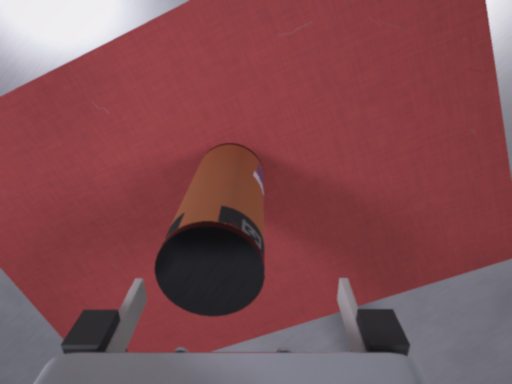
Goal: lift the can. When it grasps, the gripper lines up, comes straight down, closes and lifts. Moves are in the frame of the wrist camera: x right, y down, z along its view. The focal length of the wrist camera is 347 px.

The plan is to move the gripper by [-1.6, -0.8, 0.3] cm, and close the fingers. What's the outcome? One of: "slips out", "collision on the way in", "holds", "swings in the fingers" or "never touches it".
holds

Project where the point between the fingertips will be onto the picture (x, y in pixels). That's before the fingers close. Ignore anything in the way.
[208, 271]

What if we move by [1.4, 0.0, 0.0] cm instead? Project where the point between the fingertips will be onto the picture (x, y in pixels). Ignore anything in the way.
[269, 288]

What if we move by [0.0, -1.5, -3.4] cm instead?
[237, 273]
